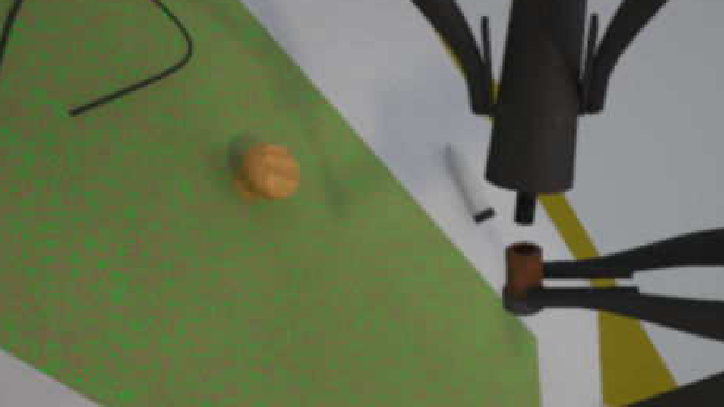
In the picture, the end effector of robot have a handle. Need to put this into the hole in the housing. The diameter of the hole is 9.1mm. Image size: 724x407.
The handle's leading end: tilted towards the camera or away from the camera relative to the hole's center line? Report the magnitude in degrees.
towards, 3.0°
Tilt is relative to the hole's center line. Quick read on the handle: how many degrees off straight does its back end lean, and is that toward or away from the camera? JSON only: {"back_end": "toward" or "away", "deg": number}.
{"back_end": "away", "deg": 3.0}
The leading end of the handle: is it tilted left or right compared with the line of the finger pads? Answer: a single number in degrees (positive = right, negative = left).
-6.4
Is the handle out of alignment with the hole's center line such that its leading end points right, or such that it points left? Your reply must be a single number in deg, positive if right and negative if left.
-6.4
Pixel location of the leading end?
(523,222)
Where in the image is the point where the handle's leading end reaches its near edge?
(523,225)
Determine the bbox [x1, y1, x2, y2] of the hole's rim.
[511, 244, 536, 254]
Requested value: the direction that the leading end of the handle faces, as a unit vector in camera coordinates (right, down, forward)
[-0.09, 0.92, 0.38]
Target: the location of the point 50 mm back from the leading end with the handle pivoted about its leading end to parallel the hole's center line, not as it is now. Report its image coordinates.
(523,82)
